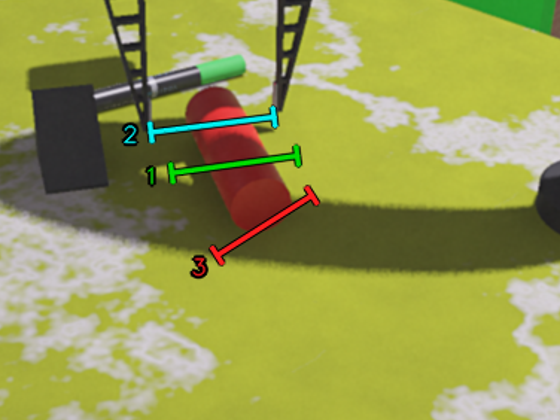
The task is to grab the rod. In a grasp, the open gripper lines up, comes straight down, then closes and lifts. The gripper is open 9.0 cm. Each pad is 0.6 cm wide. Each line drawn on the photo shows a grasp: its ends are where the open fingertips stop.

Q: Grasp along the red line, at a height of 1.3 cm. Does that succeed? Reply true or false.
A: false
